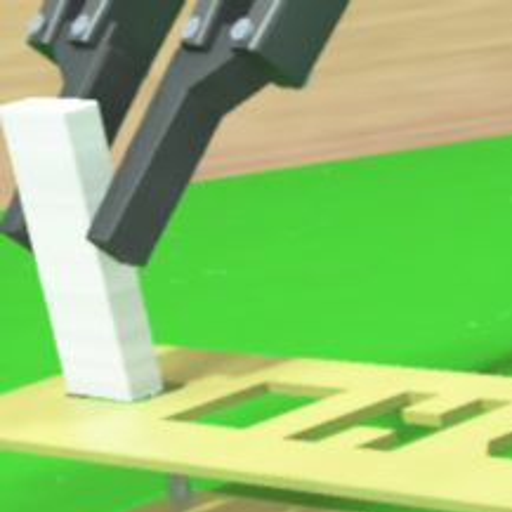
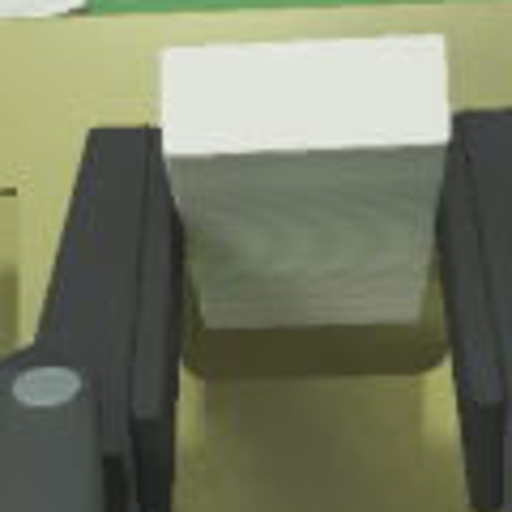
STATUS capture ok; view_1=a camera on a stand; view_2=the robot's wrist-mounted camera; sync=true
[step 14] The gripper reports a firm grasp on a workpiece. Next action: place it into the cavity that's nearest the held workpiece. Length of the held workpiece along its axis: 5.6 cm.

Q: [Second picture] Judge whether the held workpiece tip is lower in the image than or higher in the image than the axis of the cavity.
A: higher

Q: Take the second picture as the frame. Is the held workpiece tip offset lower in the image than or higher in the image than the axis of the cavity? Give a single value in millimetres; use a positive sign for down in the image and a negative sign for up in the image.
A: -2

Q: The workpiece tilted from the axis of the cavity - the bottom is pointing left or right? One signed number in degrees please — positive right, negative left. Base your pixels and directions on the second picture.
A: 2

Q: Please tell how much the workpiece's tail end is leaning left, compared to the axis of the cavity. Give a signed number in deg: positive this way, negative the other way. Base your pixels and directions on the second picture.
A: 2
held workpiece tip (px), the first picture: (116,390)
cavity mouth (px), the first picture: (125,390)
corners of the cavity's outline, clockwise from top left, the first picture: (57,395), (115,376), (194,384), (136,404)
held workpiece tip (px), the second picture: (311,284)
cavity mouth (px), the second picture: (312,307)
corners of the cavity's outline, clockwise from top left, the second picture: (174,243), (446,233), (453,373), (178,382)
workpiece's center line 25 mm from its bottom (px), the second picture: (308,212)
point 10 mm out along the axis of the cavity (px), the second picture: (314,283)
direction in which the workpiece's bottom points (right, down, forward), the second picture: [0.07, 0.20, 0.98]
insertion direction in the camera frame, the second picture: [0.04, 0.19, 0.98]
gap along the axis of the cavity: 0 mm
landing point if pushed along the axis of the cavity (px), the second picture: (311,285)
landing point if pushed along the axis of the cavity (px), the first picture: (116,393)

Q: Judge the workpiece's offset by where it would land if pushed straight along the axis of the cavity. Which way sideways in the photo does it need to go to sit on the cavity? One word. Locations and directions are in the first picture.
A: right

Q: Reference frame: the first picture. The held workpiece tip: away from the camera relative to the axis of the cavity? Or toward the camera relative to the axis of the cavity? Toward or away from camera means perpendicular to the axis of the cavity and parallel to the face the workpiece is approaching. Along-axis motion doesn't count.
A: toward

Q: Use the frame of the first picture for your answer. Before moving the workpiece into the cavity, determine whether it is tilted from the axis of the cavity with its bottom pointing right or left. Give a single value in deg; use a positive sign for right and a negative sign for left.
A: 0

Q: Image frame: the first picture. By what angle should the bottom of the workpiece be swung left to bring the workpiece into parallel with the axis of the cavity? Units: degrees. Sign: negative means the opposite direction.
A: 0
